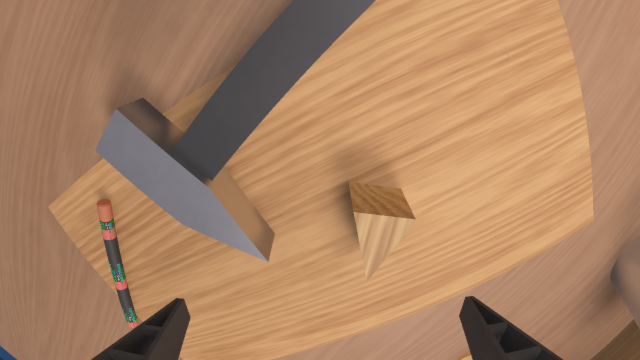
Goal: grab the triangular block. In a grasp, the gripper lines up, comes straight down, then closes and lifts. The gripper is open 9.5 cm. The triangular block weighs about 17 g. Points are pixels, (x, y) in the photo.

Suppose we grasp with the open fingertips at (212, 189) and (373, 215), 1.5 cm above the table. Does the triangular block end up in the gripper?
No.
